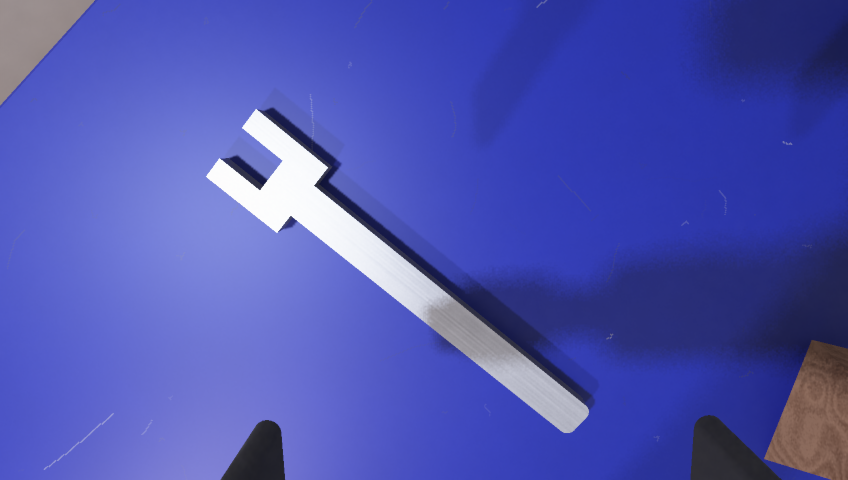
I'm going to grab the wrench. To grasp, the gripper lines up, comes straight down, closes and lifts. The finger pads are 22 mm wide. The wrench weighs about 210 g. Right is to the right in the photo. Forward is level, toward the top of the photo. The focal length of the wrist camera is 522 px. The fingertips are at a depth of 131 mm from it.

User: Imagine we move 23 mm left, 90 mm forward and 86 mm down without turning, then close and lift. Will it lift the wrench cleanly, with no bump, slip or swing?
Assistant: No.
